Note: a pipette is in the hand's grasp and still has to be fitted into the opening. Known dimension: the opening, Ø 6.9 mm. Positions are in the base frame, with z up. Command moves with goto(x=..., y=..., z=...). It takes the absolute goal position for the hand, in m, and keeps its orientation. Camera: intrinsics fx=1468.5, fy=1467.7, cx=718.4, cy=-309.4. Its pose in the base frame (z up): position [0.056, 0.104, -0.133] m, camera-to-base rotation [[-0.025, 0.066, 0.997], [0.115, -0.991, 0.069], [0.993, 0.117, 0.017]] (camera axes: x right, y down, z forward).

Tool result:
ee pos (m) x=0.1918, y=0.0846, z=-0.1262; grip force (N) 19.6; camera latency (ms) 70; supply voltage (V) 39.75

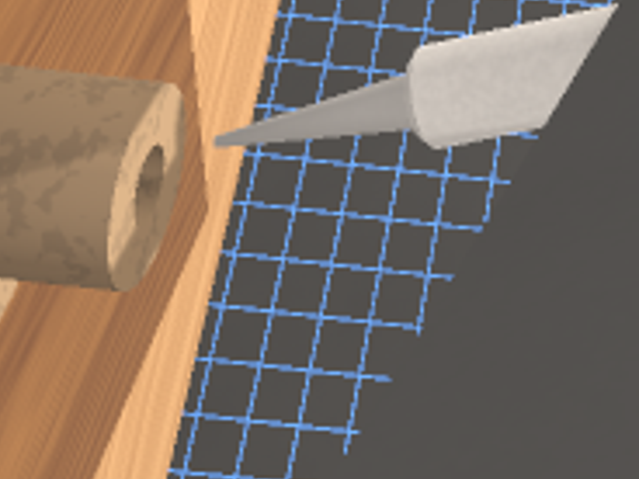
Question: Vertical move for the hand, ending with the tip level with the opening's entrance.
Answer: goto(x=0.1918, y=0.0846, z=-0.1289)
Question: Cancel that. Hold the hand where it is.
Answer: goto(x=0.1918, y=0.0846, z=-0.1262)
